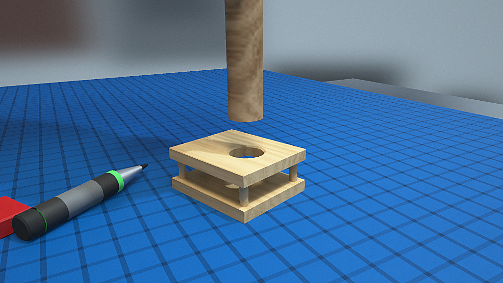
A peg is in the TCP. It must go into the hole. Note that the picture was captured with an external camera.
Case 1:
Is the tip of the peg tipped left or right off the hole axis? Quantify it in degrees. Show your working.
Tip at [245, 117]
50 mm back along its center line: [244, 31]
If it were straight, that would be at [244, 31]
The difference has a component of 0.2 px right
At about 1.77 px/mm, that's 0.2 / 1.77 = 0.1 mm
Its top leans asin(0.1 / 50) = 0° that way
Answer: 0°
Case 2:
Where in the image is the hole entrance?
[246, 151]
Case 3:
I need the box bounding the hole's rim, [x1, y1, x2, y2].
[229, 145, 263, 157]
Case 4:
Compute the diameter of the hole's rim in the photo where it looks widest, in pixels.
35 px
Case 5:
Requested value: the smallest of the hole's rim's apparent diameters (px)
12 px
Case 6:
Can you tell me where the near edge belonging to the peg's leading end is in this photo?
[245, 122]
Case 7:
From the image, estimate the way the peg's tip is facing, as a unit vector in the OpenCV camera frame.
[0.01, 0.95, 0.32]
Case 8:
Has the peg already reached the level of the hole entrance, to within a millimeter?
No
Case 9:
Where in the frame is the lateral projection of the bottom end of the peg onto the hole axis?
[245, 117]
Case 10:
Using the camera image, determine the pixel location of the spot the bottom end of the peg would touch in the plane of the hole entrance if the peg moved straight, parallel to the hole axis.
[246, 151]
